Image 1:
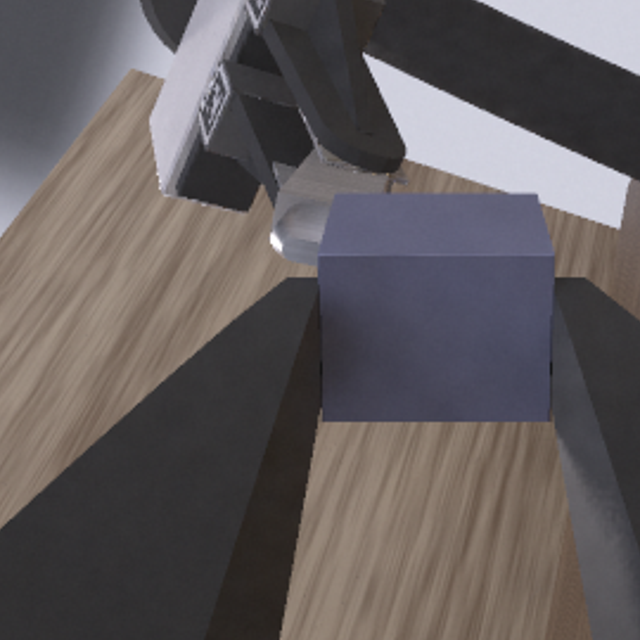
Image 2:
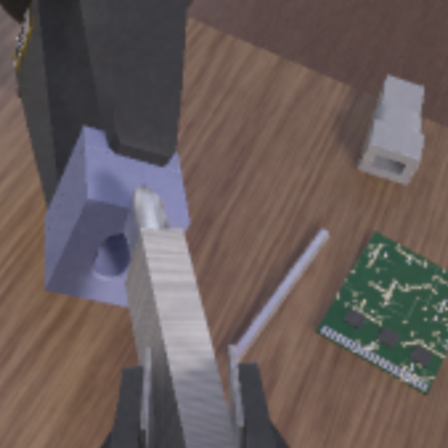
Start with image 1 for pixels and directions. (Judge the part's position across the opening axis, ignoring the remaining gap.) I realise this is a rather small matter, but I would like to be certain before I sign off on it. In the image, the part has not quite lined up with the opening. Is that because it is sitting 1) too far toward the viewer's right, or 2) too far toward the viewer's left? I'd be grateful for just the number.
2
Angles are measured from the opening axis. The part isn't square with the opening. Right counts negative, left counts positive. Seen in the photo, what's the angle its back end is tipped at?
-3°
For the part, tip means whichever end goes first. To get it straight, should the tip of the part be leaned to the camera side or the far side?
Lean it 5° to the far side.
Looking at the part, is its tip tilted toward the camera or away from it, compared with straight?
toward
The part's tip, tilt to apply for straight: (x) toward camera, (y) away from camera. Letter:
y
